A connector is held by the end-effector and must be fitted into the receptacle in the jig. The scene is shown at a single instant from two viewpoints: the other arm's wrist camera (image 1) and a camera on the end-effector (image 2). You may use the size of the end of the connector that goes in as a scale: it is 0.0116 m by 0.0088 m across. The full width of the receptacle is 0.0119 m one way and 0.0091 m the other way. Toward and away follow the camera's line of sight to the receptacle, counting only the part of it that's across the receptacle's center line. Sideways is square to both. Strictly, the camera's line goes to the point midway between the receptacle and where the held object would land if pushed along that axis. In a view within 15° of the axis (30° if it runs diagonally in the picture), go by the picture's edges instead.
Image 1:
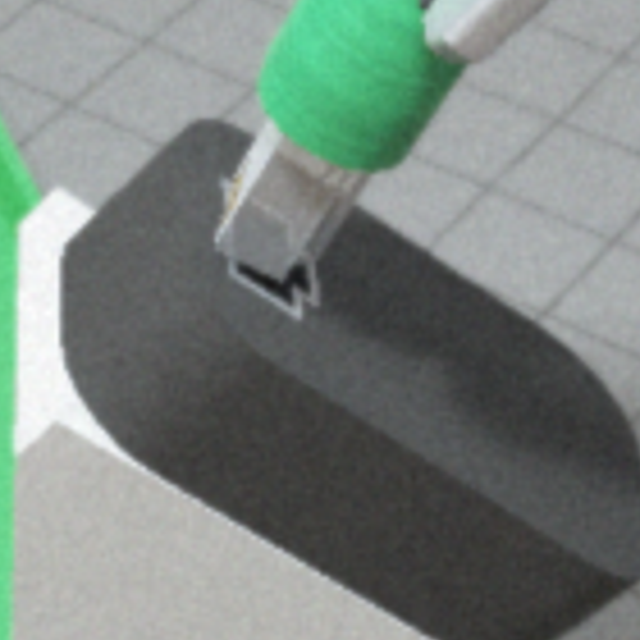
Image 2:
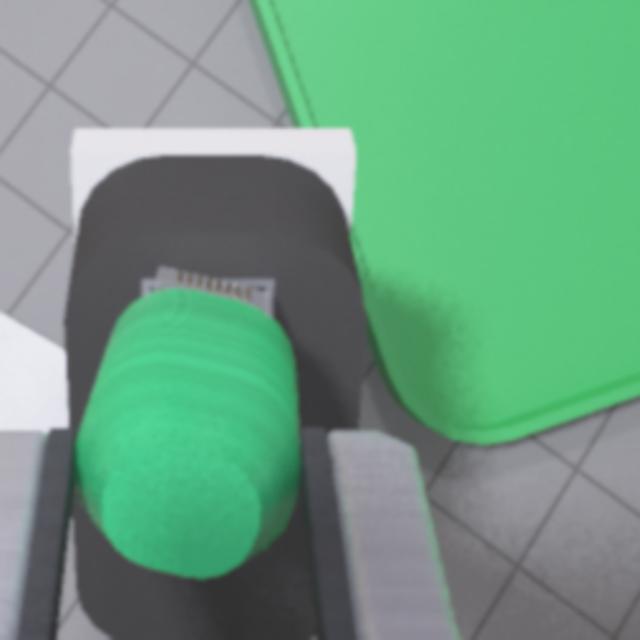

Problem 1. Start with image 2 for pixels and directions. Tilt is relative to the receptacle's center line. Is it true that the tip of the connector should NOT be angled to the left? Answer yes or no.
no

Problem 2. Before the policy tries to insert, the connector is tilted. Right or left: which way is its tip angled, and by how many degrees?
Right, 3.1 degrees
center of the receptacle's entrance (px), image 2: (207, 314)

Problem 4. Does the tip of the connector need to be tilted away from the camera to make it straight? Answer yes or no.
no
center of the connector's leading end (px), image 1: (257, 226)
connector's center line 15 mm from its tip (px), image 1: (335, 105)
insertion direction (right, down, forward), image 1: [-0.59, 0.55, 0.59]
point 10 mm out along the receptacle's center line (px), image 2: (209, 377)

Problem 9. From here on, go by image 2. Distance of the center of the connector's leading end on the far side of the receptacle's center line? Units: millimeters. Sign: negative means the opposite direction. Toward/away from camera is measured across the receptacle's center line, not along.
-1.9
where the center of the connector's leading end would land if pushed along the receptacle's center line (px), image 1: (245, 237)
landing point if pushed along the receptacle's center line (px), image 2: (207, 299)

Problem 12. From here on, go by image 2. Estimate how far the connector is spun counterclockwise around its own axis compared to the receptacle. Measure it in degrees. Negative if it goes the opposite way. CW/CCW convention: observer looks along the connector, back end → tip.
-12.1

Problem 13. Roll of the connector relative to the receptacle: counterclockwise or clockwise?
clockwise
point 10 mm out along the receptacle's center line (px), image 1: (339, 178)
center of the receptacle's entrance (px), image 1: (261, 248)
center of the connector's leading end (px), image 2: (207, 308)
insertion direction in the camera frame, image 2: [0.00, -0.40, 0.92]
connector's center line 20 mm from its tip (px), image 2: (196, 389)
